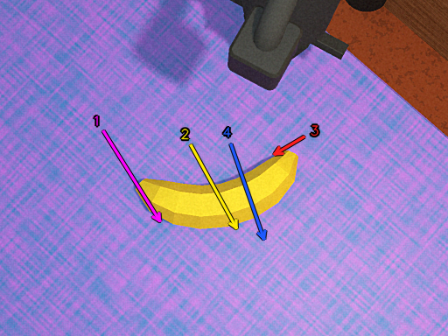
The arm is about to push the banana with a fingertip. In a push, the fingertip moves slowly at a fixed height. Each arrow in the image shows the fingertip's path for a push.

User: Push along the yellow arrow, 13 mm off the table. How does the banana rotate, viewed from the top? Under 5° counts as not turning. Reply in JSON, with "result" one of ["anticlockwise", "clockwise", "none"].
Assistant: {"result": "anticlockwise"}
